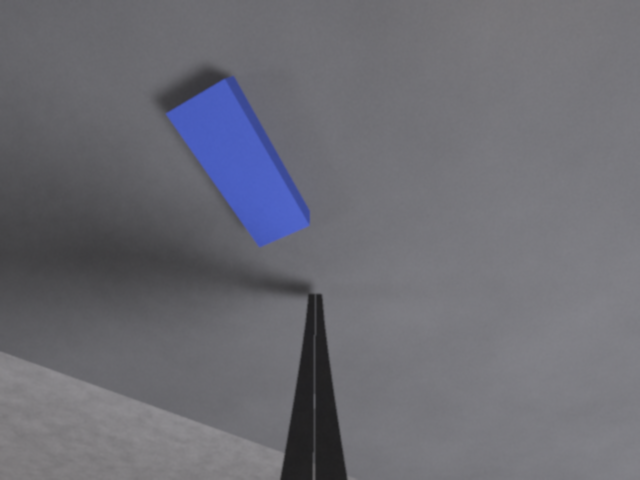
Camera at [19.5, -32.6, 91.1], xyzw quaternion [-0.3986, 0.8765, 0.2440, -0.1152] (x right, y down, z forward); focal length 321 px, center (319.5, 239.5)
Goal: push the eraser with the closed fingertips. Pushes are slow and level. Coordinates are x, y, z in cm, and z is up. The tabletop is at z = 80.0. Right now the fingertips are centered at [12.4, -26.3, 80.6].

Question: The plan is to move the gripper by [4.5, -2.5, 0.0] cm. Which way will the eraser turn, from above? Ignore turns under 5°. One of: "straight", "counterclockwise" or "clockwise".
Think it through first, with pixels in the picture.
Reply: The push goes from [315, 299] to [283, 191].
In the picture, it goes mostly up.
The center of mass is at [247, 169].
The push's line passes right of the center of mass.
Pushing up, right of the center of mass, turns it counterclockwise.
Answer: counterclockwise

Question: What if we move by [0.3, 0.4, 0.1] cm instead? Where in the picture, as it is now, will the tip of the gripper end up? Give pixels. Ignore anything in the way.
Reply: [303, 301]

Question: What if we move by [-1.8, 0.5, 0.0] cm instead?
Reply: [332, 327]
